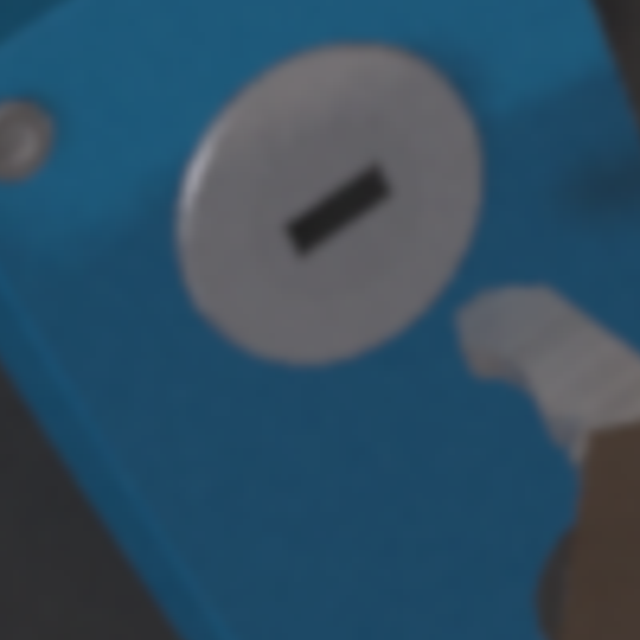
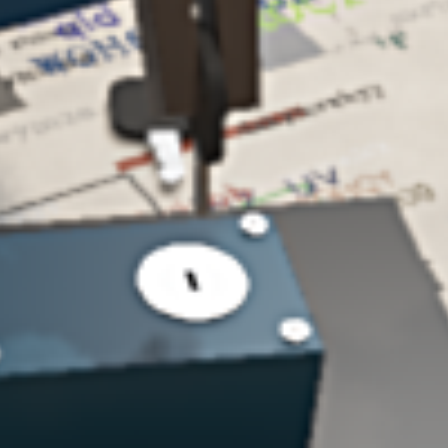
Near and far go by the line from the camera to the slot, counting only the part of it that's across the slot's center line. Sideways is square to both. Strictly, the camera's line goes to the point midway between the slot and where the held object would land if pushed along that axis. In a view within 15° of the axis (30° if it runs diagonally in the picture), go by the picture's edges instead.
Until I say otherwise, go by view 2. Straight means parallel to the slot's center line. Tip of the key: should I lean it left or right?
Left.
